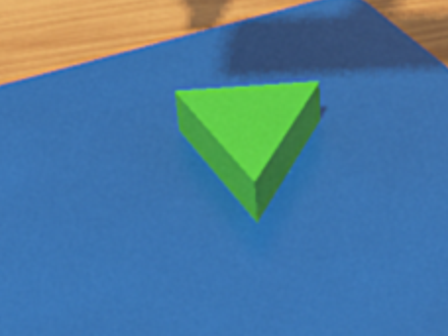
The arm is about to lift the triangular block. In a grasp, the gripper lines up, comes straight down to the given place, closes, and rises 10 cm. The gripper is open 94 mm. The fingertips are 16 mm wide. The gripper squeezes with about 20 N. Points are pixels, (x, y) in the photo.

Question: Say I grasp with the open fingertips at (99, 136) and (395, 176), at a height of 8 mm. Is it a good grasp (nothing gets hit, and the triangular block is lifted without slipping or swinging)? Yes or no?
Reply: Yes
